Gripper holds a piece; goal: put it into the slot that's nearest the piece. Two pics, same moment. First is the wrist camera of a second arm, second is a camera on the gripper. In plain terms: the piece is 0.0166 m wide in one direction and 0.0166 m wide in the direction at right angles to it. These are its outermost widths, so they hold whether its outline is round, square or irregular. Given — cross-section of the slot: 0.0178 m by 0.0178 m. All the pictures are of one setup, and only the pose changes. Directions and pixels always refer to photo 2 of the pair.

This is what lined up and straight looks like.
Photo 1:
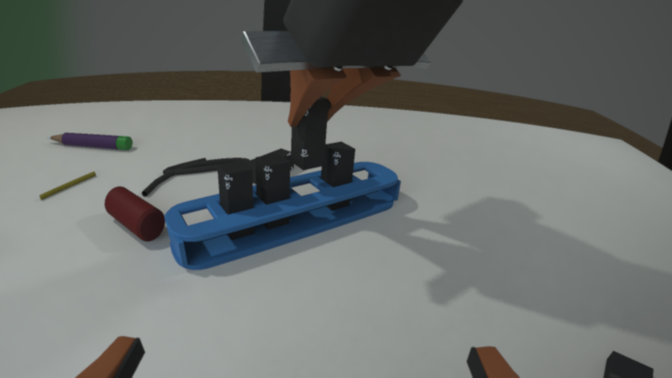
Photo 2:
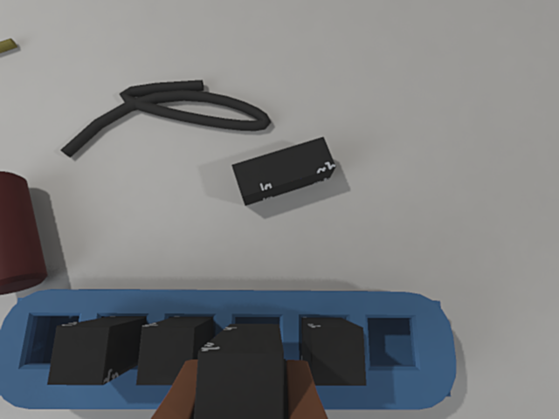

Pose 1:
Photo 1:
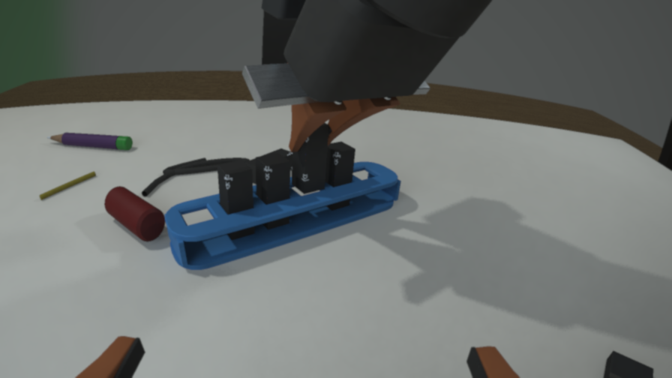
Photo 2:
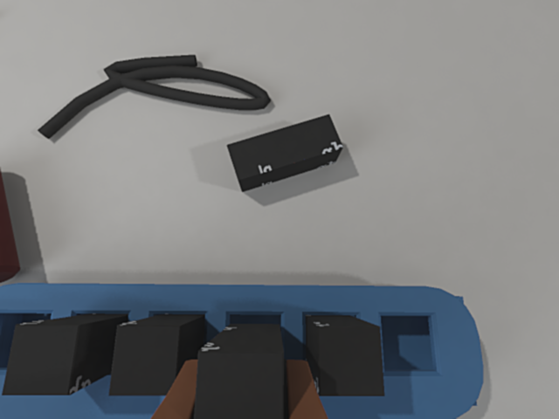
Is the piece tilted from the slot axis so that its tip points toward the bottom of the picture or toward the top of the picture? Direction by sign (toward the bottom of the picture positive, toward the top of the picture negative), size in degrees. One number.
0
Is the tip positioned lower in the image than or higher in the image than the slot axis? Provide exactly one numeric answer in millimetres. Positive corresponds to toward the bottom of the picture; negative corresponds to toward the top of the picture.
2.2
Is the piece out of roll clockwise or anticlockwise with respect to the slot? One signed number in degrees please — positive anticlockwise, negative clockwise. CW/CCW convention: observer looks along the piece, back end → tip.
0
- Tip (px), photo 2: (254, 350)
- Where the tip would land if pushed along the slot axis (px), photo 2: (254, 349)

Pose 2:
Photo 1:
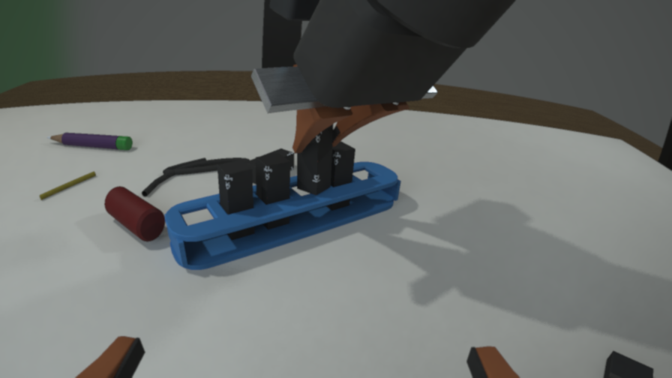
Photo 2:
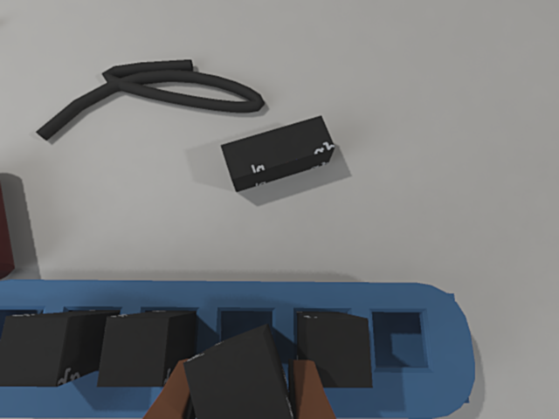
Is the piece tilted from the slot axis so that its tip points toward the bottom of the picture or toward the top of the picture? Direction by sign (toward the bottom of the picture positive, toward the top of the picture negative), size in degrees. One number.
2
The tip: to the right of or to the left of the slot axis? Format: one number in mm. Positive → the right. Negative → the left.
2.6
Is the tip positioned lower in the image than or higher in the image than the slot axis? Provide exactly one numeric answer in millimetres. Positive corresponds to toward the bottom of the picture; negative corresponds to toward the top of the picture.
5.7
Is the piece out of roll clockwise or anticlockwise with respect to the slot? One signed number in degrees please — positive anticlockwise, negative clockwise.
21
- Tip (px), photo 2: (252, 357)
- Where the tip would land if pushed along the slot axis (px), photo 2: (253, 357)
